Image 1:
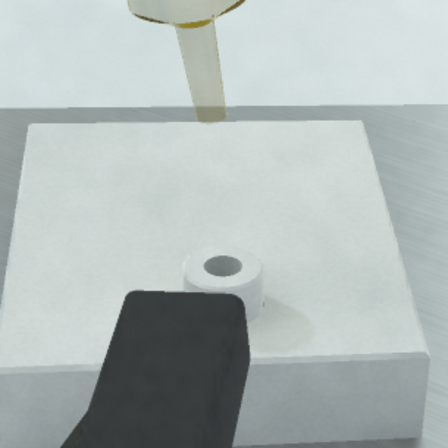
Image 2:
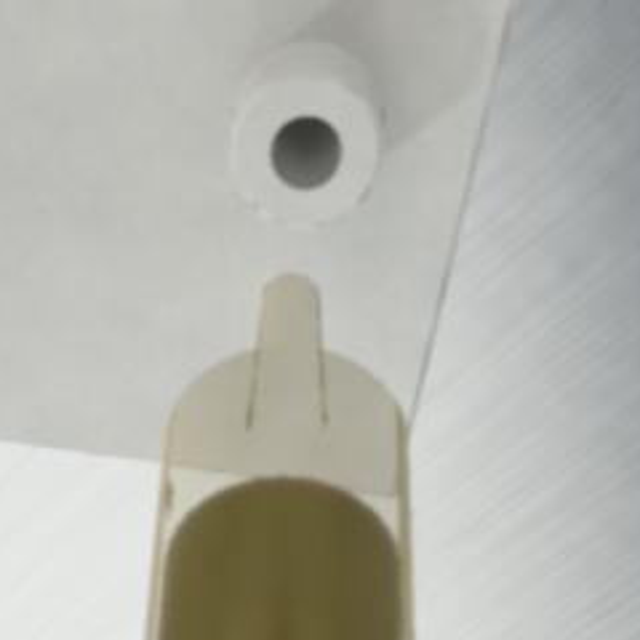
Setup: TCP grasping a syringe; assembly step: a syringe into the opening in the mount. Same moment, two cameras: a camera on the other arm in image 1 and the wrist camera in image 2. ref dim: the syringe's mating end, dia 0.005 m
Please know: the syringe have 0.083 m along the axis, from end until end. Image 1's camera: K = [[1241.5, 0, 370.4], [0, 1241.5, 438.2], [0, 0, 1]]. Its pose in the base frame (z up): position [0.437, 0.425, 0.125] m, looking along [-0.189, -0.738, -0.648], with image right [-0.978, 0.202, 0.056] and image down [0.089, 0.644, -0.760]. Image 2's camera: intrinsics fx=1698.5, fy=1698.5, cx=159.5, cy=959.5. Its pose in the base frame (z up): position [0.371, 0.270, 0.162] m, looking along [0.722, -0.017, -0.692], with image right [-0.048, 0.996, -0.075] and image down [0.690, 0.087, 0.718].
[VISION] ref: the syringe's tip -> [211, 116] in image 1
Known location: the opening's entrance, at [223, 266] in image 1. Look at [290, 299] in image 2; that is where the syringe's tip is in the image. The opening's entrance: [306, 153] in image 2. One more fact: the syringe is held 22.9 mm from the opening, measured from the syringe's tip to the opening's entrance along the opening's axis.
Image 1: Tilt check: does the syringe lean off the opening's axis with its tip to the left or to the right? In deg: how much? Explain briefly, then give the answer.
Tip at [211, 116]
10 mm back along its center line: [198, 44]
If it were straight, that would be at [209, 43]
The difference has a component of 11.1 px to the left
At about 7.97 px/mm, that's 11.1 / 7.97 = 1.4 mm
Its rear end leans asin(1.4 / 10) = 8° that way, so its tip points to the right
Answer: 8° right

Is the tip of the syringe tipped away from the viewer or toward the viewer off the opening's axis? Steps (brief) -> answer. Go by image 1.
If it were straight, the syringe would be seen about 64° from end-on
It's seen about 63° from end-on
Its rear end leans 64 - 63 = 1° toward the viewer, so its tip points away from the viewer
Answer: away

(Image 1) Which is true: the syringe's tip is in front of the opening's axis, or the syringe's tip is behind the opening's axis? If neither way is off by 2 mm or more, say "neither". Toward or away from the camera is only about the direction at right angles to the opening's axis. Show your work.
Image 1: tip at [211, 116], opening at [223, 266]
Image 2: tip at [290, 299], opening at [306, 153]
Let g be the gap along the axis, d the offset away from image 1's camera, and s the offset to the right in image 1
s ≈ -1.0 mm
In image 1 it looks 19.6 mm out along the axis: 0.84 g + 0.54 d = 19.6
In image 2 it looks -0.6 mm across the axis (right is positive): -0.99 d + 0.16 s = -0.6
Solving: g = 23.0 mm, d = 0.4 mm
Answer: neither

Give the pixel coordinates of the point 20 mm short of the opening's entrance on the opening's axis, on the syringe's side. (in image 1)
[219, 138]

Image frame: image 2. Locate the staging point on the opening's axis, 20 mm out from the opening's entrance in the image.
[301, 267]

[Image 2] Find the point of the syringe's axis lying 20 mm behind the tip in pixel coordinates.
[284, 491]

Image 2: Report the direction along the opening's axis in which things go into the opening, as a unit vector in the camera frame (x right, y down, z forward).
[0.08, -0.72, 0.69]

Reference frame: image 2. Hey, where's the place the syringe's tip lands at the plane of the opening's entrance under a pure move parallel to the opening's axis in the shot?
[297, 165]

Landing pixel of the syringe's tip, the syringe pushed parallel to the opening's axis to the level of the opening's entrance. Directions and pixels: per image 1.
[215, 264]
